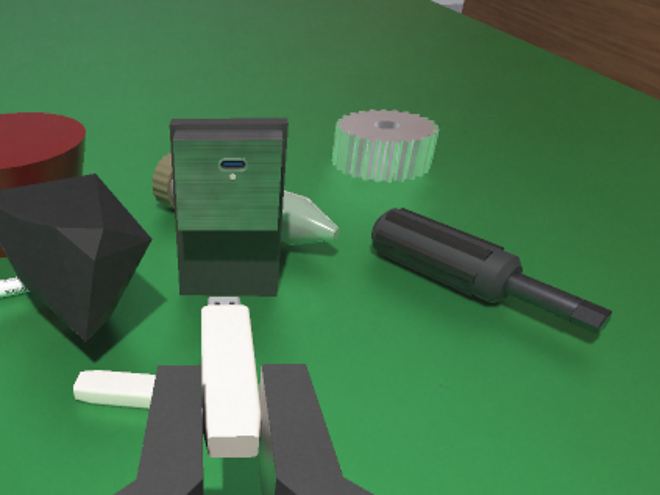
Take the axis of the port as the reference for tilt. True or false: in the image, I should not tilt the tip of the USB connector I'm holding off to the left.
True

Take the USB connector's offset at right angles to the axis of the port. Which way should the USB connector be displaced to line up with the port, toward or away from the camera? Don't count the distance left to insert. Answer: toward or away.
toward

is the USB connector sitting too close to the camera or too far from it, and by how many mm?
too far from the camera, 3.1 mm
